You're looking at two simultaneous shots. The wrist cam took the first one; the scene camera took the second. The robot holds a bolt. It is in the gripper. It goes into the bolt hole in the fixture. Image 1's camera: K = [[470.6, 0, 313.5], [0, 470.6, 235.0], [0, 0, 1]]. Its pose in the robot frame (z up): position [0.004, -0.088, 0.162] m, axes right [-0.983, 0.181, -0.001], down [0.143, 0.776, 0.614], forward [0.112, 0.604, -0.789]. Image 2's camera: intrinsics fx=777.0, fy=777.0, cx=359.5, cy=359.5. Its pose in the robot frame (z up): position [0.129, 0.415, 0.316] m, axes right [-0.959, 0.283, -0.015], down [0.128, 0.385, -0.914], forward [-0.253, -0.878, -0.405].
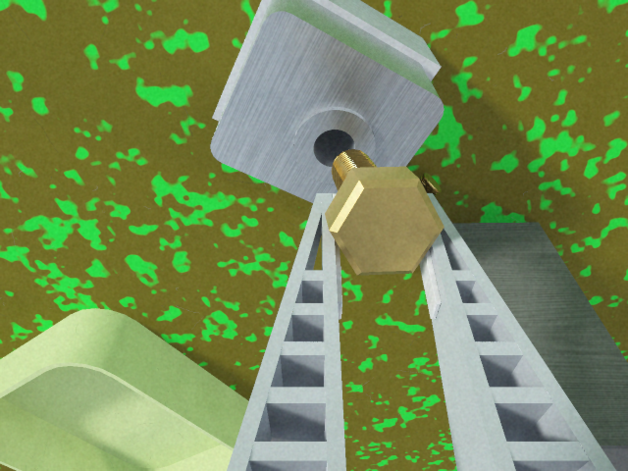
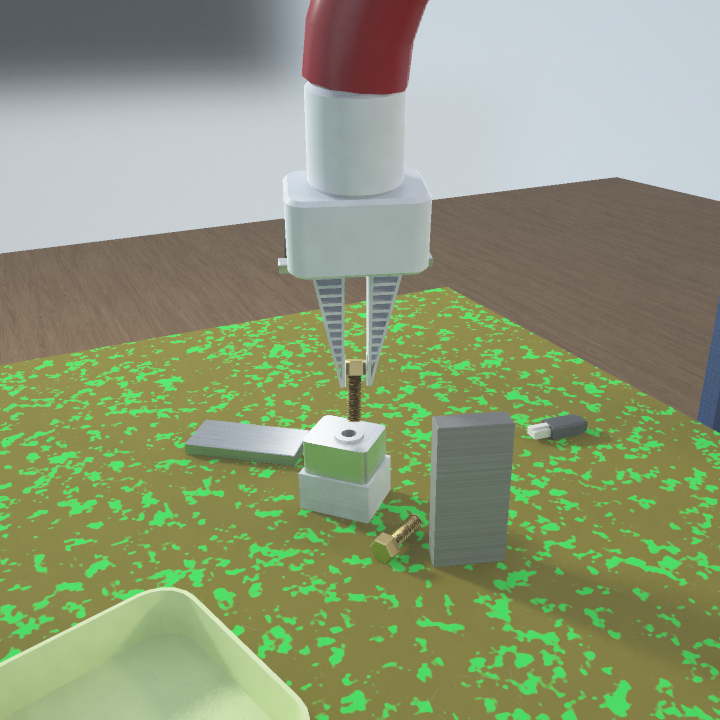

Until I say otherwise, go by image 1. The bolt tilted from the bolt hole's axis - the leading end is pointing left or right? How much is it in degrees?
left, 5°

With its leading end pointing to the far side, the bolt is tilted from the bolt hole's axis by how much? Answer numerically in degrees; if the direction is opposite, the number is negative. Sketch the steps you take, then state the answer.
Leading end at (351, 169)
30 mm back along its center line: (374, 208)
If it were straight, that would be at (362, 251)
The difference has a component of 37.2 px to the near side
At about 4.4 px/mm, that's 37.2 / 4.4 = 8.5 mm
Its rear end leans asin(8.5 / 30) = 16° that way, so its leading end points to the far side
=> 16

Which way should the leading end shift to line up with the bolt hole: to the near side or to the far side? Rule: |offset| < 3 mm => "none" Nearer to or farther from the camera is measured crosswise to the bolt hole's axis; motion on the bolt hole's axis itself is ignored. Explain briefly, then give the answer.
Image 1: leading end at (351, 169), bolt hole at (334, 148)
Image 2: leading end at (354, 421), bolt hole at (348, 433)
Let g be the gap along the axis, d the offset away from image 1's camera, and s the offset to the right in image 1
s ≈ 3.7 mm
In image 1 it looks 5.1 mm out along the axis: 0.46 g + 0.89 d - 0.03 s = 5.1
In image 2 it looks 8.2 mm out along the axis: 0.87 g - 0.48 d + 0.1 s = 8.2
Solving: g = 9.5 mm, d = 0.9 mm
=> none

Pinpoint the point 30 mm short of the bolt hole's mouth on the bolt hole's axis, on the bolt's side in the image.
(339, 219)

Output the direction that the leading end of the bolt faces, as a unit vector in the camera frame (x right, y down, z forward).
[-0.06, -0.36, 0.93]

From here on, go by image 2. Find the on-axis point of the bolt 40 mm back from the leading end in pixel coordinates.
(355, 362)

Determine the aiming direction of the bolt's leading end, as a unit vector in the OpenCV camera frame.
[-0.01, 0.99, 0.12]

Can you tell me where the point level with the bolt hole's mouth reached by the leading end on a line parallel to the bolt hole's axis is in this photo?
(354, 433)

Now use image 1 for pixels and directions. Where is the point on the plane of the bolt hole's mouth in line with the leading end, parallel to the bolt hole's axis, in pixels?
(349, 150)

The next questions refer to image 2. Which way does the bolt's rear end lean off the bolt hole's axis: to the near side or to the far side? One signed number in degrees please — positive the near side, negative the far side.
-17
